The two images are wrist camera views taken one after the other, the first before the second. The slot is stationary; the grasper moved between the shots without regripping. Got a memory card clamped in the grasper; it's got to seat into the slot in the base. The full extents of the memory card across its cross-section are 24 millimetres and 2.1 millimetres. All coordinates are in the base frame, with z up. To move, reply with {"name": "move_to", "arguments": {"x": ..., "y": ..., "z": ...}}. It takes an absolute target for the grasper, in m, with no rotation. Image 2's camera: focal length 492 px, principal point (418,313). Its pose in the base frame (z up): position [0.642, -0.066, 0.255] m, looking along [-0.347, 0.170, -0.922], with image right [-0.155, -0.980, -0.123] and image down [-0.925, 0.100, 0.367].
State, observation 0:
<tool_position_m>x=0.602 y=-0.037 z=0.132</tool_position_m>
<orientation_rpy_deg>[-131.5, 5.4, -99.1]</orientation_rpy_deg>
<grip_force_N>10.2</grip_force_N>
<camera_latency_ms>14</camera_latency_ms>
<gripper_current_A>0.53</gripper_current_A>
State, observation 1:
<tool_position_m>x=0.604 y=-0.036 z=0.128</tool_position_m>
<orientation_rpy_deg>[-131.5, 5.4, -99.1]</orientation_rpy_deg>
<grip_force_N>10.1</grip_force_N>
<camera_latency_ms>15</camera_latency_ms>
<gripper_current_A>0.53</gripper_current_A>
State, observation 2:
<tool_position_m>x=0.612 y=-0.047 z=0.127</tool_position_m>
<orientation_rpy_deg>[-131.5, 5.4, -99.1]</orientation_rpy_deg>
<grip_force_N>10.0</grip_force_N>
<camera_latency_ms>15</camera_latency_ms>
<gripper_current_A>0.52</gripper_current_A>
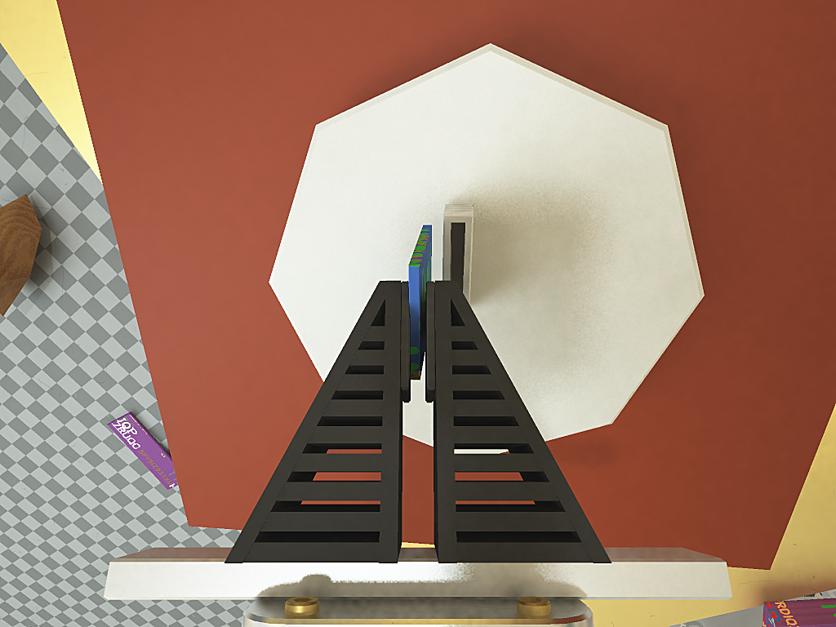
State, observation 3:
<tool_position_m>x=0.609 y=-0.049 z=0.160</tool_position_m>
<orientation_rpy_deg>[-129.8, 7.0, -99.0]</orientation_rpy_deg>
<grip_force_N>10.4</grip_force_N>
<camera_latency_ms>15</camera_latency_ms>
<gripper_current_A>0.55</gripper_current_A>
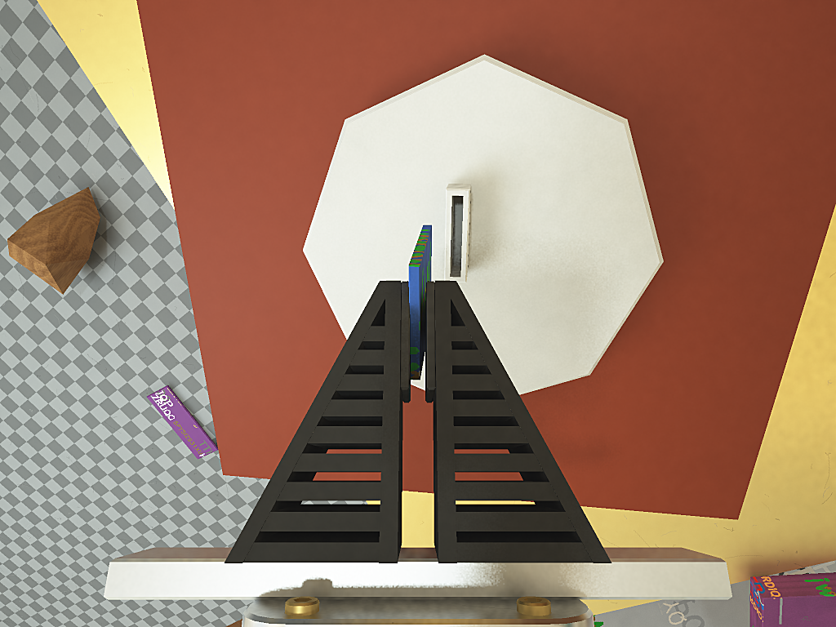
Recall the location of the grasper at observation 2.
x=0.612 y=-0.047 z=0.127
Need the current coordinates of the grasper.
x=0.609 y=-0.049 z=0.160
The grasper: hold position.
{"name": "move_to", "arguments": {"x": 0.609, "y": -0.049, "z": 0.160}}
